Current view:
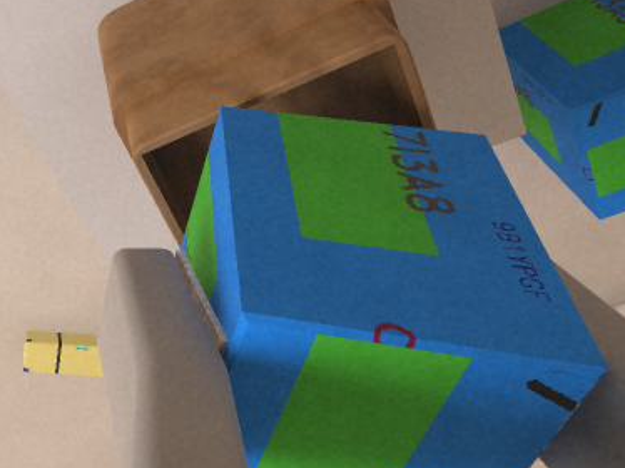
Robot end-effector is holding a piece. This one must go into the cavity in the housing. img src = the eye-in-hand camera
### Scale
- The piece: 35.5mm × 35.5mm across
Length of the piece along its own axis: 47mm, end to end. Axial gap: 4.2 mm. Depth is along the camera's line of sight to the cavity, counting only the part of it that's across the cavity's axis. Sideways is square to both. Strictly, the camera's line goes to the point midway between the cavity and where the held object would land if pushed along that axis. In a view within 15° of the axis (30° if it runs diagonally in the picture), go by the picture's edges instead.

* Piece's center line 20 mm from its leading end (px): (327,297)
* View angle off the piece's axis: 37.0 deg
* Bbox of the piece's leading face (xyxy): [176, 108, 474, 308]
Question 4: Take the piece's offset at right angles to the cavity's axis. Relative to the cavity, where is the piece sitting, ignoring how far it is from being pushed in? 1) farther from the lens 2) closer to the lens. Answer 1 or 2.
1
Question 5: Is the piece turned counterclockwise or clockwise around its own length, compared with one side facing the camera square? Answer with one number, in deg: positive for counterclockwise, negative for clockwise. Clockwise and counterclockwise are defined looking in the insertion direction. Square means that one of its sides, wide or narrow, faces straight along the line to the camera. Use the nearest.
-25.0
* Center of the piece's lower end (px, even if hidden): (310,214)
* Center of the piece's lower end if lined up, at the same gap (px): (307,209)
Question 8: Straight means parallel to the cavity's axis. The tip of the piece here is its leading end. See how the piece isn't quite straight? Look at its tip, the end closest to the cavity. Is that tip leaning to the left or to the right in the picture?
Right
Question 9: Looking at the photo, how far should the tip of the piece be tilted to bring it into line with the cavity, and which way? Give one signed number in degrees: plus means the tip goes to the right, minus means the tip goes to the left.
-7.4°
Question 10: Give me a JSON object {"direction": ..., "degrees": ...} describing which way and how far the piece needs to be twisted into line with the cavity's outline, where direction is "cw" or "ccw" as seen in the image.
{"direction": "ccw", "degrees": 33.3}
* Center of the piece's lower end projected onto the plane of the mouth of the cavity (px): (303,199)
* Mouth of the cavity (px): (300,195)
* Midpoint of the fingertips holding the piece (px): (315,304)
